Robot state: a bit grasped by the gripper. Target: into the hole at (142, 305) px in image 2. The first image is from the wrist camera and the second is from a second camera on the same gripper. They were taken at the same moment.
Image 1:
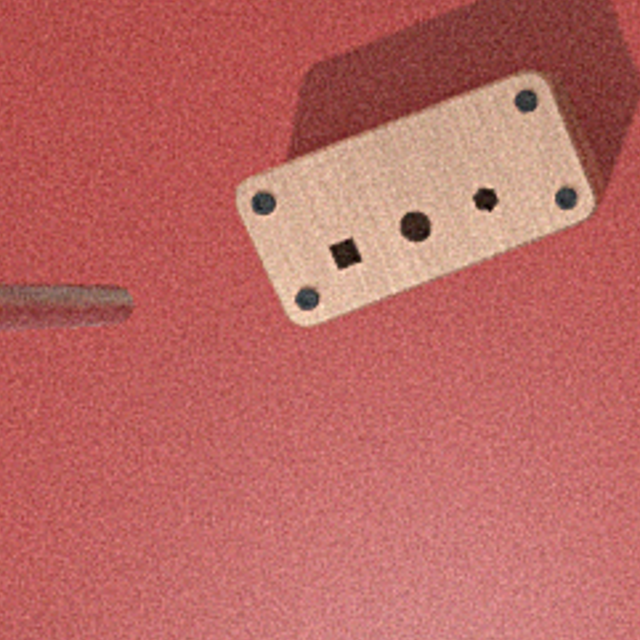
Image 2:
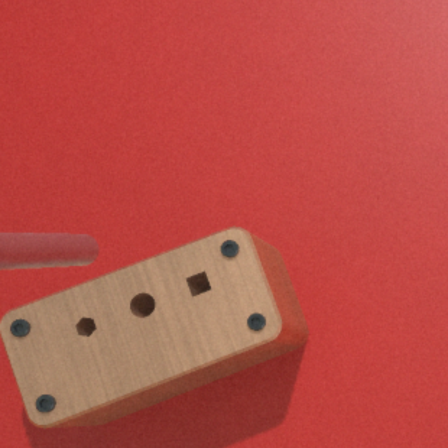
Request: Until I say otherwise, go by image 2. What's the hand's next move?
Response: Swing the bit's back end 8.6° toward the top of the picture and 3.2° away from the viewer, pivoting on its leading end. Move the bit 7.1 mm toward the bottom of the picture and 20.0 mm away from the viewer. Then push it straight in.
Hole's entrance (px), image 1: [415, 226]
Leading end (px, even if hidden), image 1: [114, 304]
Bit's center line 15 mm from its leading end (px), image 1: [54, 305]
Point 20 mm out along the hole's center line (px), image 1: [392, 239]
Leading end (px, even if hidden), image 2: [84, 249]
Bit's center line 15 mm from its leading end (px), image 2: [38, 250]
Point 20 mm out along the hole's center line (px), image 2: [107, 296]
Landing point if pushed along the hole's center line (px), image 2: [232, 300]
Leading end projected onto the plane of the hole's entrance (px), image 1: [299, 232]
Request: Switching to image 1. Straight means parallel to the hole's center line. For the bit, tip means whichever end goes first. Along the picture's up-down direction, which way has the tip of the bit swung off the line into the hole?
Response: Downward
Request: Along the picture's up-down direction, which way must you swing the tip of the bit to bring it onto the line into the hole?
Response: Upward
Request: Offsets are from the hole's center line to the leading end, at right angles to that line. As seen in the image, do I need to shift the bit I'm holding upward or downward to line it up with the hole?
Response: upward
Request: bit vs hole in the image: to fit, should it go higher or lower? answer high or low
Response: high
